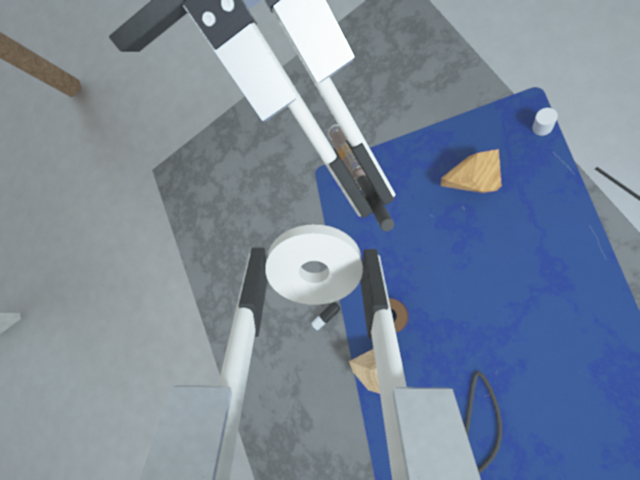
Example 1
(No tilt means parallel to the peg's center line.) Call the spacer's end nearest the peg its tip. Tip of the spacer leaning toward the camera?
Yes

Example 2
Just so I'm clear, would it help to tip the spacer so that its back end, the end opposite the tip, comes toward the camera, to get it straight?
Yes

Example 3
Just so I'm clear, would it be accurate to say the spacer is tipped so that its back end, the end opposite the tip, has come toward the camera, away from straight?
No

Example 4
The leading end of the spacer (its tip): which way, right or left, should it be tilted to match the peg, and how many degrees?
Left, 8°

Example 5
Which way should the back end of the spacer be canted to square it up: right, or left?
It should be canted right.

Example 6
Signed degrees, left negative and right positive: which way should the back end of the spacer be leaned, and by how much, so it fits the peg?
+8°

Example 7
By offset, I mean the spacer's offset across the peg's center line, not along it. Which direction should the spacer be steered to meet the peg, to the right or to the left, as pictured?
It should be steered to the right.

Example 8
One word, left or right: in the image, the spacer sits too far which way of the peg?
left
